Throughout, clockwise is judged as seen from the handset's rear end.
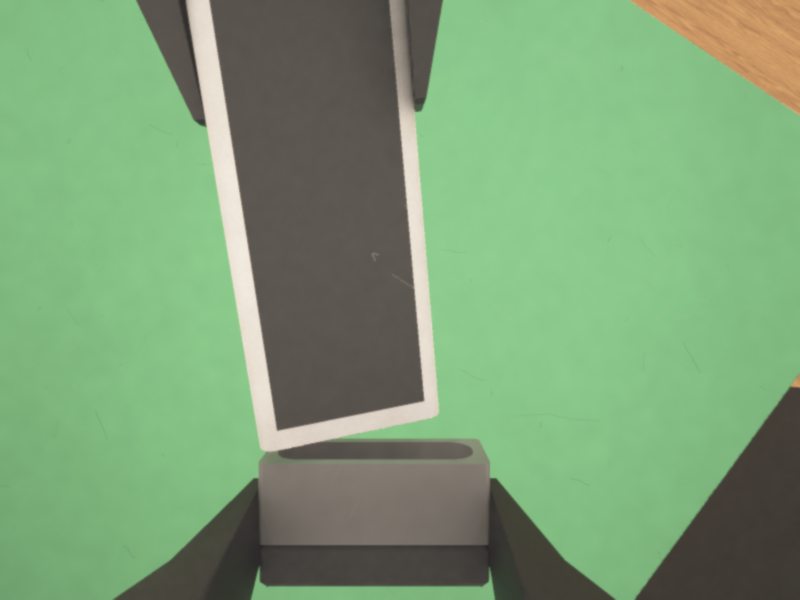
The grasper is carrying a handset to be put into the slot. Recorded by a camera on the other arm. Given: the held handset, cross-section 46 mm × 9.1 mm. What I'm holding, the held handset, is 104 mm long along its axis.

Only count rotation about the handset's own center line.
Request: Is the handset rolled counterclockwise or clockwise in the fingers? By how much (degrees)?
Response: counterclockwise, 15 deg

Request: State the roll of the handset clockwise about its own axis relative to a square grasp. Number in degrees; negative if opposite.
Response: -15
